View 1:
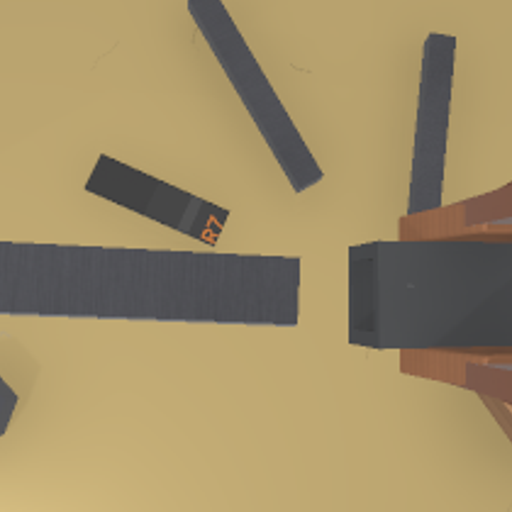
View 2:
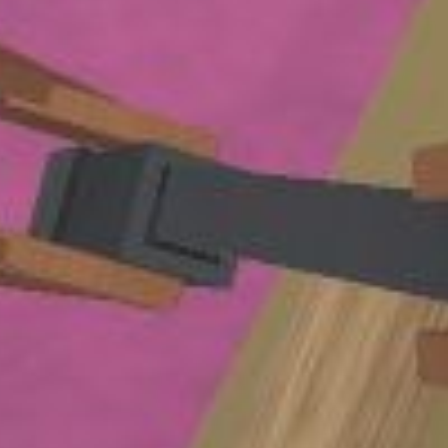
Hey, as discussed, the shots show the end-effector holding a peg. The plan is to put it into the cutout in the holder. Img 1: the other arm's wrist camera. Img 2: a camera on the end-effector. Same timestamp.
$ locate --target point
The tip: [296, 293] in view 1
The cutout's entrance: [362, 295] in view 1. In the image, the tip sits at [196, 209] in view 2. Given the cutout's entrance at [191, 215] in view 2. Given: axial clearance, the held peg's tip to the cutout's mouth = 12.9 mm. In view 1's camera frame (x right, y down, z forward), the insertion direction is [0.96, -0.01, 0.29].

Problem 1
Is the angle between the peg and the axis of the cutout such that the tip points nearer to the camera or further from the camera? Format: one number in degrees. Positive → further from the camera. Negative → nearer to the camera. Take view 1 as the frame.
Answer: -8
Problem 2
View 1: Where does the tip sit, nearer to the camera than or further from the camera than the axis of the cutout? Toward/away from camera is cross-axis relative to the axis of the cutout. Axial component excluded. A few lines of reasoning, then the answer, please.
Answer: View 1: tip at [296, 293], cutout at [362, 295]
View 2: tip at [196, 209], cutout at [191, 215]
Let g be the gap along the axis, d the offset away from view 1's camera, and s the offset downward in view 1
s ≈ -0.4 mm
In view 1 it looks 11.4 mm out along the axis: 0.96 g + 0.29 d = 11.4
In view 2 it looks 0.8 mm out along the axis: 0.31 g + 0.9 d + 0.32 s = 0.8
Solving: g = 12.9 mm, d = -3.4 mm
=> nearer
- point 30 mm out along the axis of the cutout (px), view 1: [193, 296]
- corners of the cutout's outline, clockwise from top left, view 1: [352, 261], [373, 258], [373, 331], [353, 329]
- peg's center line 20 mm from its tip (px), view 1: [177, 287]
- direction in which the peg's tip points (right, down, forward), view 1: [0.99, 0.05, 0.15]
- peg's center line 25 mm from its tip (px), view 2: [278, 223]
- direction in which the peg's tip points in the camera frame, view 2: [-0.51, -0.10, 0.85]
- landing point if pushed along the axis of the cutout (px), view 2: [170, 211]
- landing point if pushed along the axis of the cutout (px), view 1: [368, 292]
